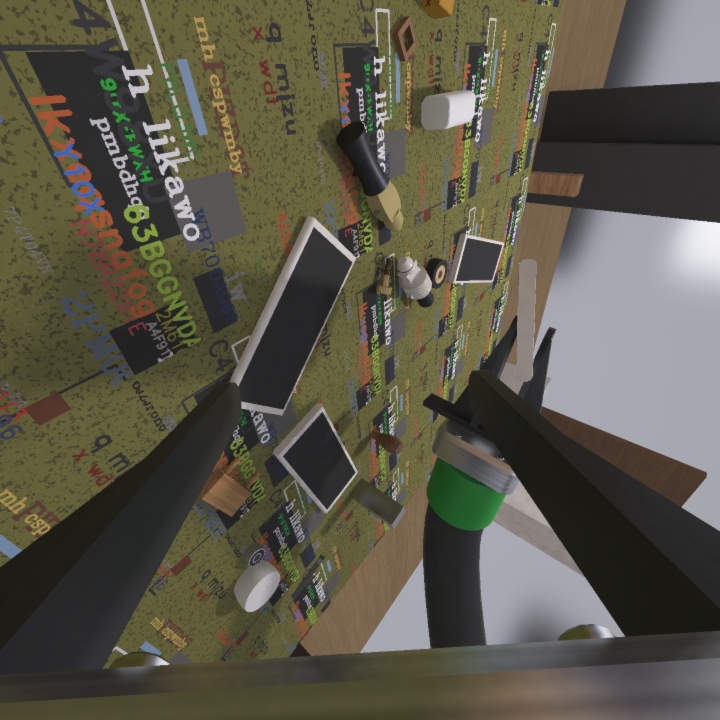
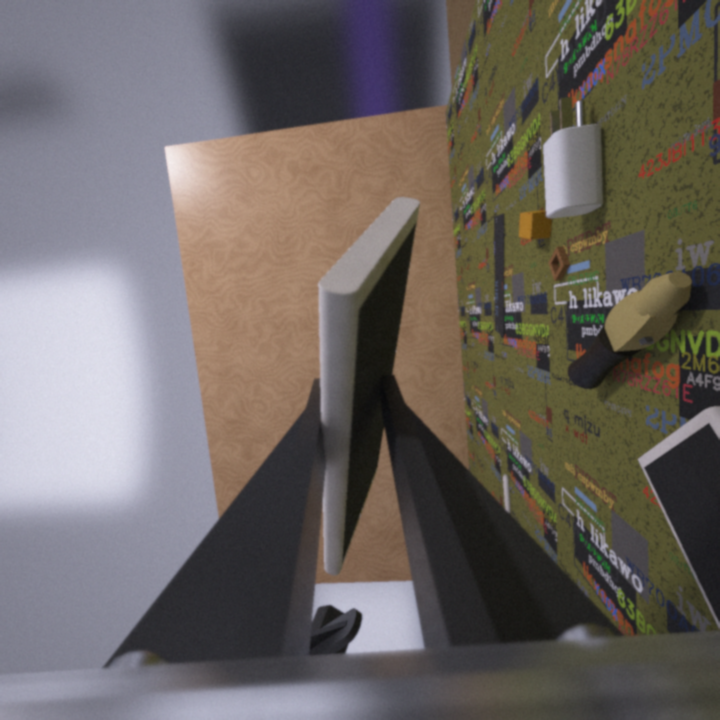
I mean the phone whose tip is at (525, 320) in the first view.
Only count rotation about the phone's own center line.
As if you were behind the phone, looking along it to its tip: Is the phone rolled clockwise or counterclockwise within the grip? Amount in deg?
Clockwise, 22°
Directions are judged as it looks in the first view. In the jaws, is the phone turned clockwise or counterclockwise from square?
Counterclockwise
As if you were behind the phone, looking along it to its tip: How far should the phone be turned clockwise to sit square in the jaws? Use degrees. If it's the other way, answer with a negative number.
-22
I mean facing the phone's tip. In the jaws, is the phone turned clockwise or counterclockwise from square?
Counterclockwise
